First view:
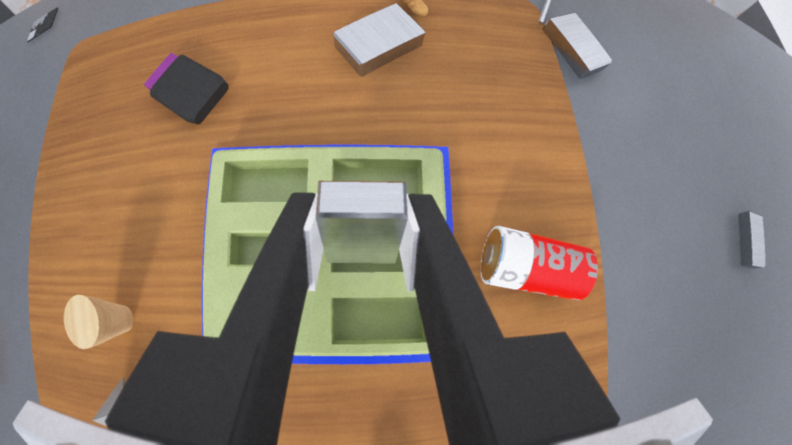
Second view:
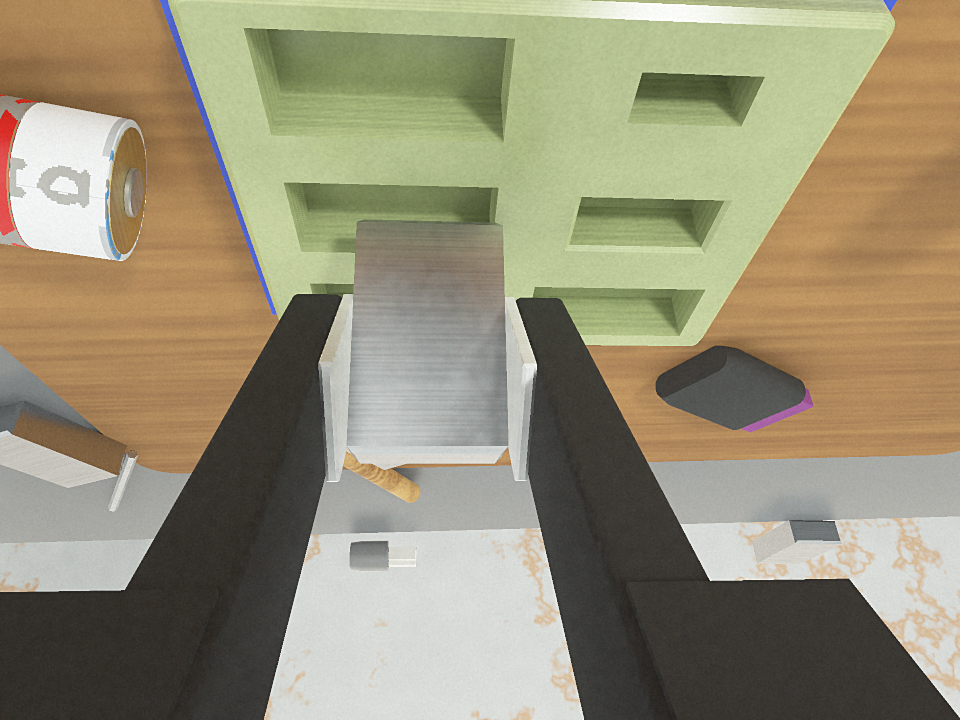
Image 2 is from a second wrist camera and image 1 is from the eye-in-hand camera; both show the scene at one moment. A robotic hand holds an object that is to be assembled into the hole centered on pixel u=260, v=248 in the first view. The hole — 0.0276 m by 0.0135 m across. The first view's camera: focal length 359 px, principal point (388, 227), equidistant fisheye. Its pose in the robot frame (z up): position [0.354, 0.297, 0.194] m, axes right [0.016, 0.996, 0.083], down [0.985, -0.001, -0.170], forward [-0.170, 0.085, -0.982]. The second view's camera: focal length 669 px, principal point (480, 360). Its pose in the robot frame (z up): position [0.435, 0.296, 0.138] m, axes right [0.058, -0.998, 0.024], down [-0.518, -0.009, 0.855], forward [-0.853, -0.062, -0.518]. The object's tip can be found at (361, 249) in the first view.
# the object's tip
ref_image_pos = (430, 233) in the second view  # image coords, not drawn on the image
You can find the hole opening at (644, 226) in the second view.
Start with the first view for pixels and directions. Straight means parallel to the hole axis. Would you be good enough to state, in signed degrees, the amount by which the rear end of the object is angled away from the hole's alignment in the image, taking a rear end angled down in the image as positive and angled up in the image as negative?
-14°
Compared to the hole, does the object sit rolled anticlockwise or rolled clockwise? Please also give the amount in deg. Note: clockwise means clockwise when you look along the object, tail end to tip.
clockwise, 1°
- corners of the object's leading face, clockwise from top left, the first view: (331, 237), (391, 237), (391, 261), (330, 260)
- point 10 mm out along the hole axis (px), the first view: (253, 245)
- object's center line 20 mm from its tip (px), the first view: (361, 228)
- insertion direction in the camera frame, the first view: [-0.08, 0.17, 0.98]
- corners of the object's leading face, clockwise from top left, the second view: (364, 219), (495, 222), (490, 246), (368, 244)
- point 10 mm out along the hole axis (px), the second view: (652, 266)
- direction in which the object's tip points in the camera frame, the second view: [-0.01, -0.96, 0.29]
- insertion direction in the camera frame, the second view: [-0.02, -0.86, 0.52]
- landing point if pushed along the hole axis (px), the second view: (430, 220)
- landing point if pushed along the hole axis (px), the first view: (361, 250)
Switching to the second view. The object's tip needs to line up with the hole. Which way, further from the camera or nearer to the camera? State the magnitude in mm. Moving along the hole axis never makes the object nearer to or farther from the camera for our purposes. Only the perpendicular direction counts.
further, 8.7 mm
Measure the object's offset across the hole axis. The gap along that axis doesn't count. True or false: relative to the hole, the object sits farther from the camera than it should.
False
